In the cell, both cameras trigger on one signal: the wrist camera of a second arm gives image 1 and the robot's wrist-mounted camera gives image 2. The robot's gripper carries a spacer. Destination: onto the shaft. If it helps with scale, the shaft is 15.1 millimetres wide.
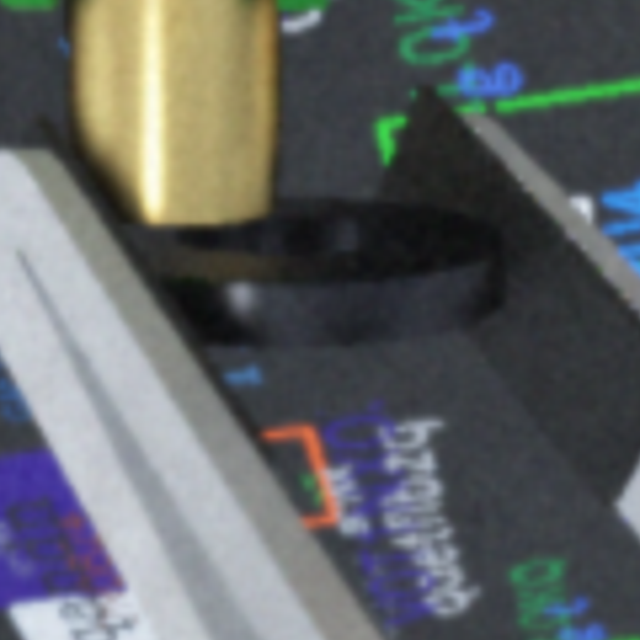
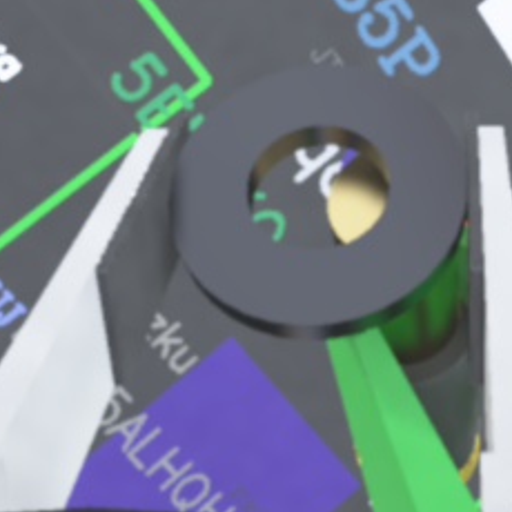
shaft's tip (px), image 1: (174, 205)
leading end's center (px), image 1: (280, 234)
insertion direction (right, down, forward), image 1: [0.01, -1.00, -0.10]
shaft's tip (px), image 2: (393, 200)
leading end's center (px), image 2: (322, 204)
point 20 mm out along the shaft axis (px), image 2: (382, 101)
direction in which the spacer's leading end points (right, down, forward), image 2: [0.03, 0.57, 0.82]
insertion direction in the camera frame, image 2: [0.02, 0.58, 0.81]
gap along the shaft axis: 2.6 mm
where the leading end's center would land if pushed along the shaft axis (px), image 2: (324, 215)
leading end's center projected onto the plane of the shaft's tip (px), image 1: (280, 198)
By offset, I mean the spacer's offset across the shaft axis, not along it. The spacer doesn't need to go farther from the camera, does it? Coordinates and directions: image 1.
No, it doesn't.
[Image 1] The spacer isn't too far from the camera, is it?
Yes, it is.
